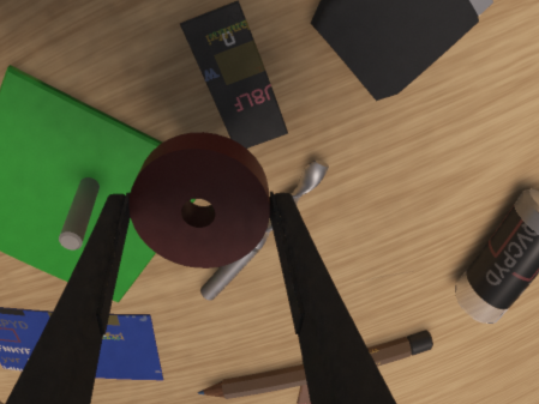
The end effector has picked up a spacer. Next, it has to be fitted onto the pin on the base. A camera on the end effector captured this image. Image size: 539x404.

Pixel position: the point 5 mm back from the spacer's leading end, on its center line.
(200, 204)
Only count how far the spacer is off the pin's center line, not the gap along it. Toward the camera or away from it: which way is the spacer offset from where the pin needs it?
Toward
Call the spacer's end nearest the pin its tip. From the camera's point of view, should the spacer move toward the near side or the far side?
Toward the far side.
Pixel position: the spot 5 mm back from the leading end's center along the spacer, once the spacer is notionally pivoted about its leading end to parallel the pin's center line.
(202, 206)
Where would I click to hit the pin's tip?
(69, 242)
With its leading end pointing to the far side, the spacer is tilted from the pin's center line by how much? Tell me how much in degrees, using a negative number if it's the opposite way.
4
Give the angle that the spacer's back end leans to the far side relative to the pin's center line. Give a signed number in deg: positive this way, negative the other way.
-4
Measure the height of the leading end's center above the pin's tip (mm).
4.1
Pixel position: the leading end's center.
(202, 192)
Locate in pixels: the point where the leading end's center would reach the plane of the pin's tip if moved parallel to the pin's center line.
(202, 181)
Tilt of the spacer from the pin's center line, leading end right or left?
right
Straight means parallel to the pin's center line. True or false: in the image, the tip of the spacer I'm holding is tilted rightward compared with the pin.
True
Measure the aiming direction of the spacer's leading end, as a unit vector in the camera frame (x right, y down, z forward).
[0.12, -0.38, 0.92]
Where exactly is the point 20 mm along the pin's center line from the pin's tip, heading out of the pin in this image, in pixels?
(50, 301)
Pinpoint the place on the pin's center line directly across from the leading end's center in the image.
(66, 253)
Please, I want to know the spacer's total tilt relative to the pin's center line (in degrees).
9
